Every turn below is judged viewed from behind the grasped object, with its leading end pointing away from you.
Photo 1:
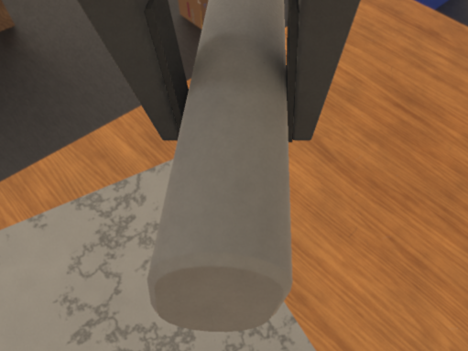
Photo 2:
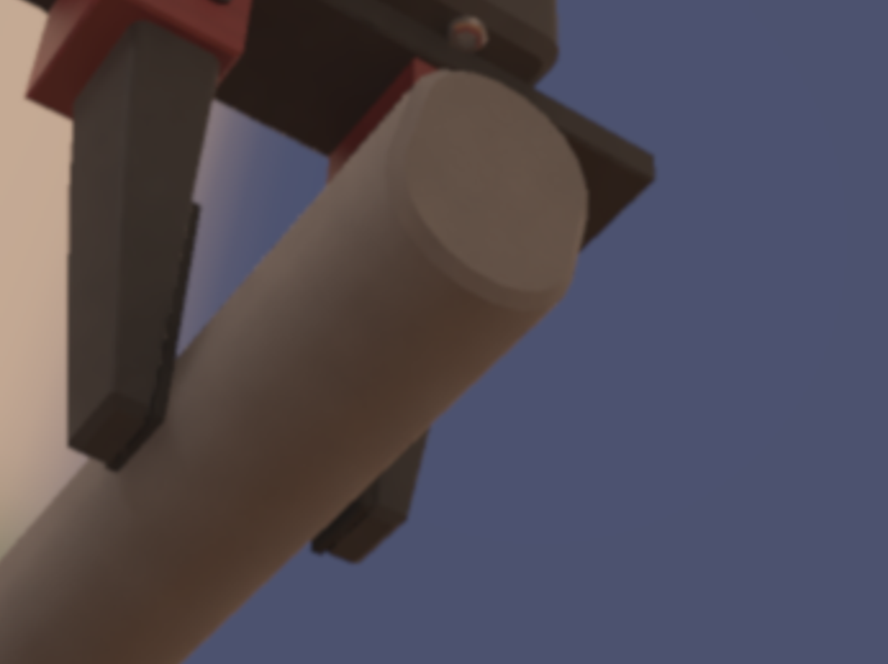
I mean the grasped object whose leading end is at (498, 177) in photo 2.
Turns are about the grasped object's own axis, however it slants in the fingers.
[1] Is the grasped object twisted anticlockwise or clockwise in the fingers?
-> anticlockwise

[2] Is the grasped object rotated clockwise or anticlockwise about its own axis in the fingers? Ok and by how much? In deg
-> 12° anticlockwise

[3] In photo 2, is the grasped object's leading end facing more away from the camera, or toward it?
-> toward
